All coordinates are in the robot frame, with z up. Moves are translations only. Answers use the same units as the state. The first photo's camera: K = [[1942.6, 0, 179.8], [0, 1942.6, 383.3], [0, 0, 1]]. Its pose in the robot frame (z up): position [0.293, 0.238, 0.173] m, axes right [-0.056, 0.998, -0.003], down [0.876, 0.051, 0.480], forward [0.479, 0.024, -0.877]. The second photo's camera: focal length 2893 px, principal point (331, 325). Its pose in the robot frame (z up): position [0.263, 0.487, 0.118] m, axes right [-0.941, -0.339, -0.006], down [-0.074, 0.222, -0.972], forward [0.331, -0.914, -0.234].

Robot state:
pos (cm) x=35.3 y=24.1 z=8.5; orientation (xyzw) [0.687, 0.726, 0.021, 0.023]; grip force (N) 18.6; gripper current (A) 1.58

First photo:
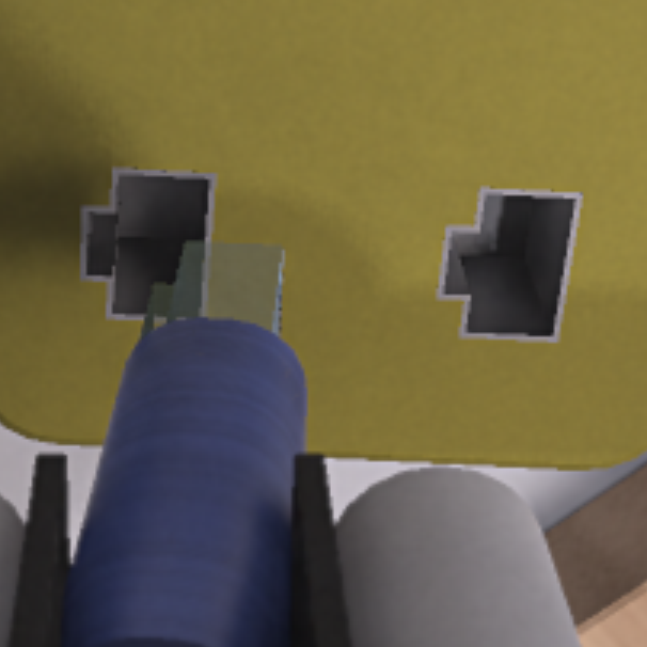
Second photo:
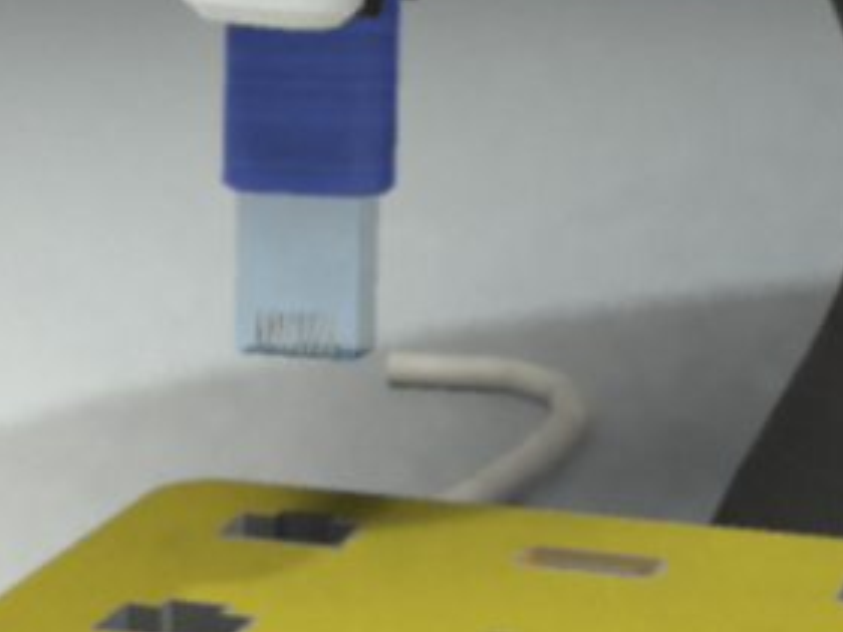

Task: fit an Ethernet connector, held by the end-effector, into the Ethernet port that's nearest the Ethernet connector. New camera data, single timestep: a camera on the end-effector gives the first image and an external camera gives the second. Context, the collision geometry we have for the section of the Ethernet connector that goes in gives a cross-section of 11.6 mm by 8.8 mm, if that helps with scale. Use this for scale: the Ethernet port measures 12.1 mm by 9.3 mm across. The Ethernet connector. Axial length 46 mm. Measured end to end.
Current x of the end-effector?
35.3 cm

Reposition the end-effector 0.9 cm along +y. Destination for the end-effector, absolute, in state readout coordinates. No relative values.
x=35.3 y=25.0 z=8.5

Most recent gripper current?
1.58 A
